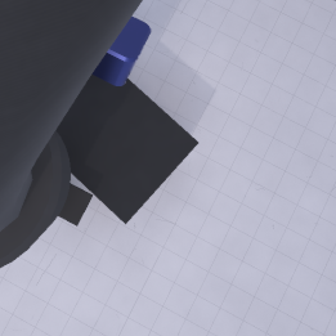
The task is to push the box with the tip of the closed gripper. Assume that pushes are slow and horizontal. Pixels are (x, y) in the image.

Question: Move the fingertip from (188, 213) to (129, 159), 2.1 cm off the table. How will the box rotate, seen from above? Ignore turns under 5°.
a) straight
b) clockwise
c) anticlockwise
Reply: a
